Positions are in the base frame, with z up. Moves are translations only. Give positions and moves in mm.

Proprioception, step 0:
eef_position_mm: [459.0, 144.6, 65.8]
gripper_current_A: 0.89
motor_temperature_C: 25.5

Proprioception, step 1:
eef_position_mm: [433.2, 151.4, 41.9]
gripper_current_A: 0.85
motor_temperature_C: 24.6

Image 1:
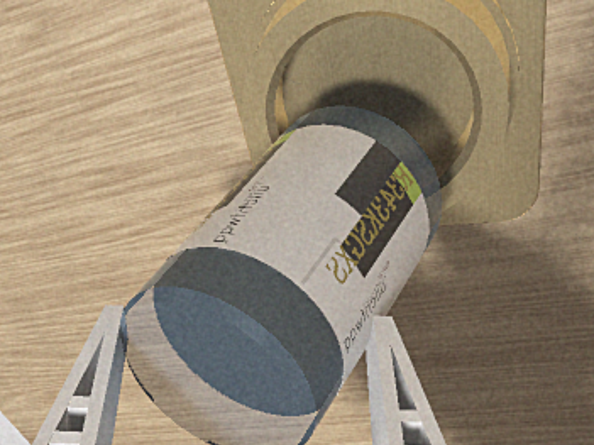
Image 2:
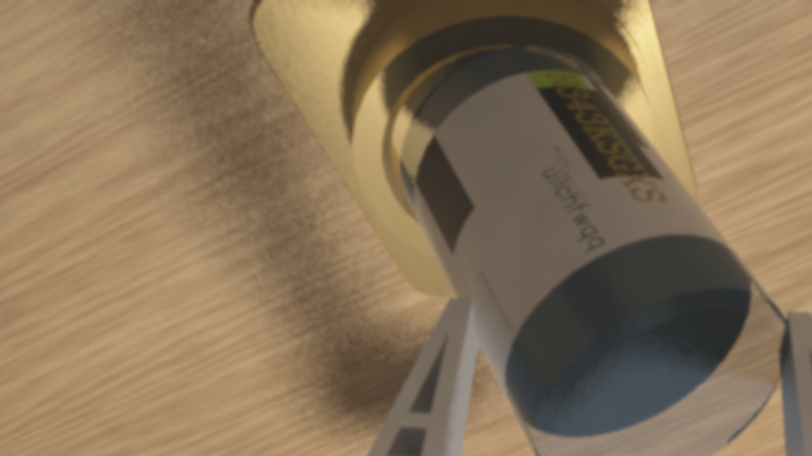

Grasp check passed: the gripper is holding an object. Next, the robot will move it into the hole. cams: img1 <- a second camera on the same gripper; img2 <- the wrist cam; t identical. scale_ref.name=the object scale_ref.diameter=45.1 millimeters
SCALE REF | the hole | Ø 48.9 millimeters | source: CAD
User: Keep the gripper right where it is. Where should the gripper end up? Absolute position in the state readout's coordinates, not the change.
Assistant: [433.2, 151.4, 41.9]
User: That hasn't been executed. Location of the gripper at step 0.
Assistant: [459.0, 144.6, 65.8]
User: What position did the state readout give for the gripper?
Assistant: [433.2, 151.4, 41.9]
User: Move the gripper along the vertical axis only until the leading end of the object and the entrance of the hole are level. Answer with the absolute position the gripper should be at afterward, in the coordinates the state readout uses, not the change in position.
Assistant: [433.2, 151.4, 29.8]
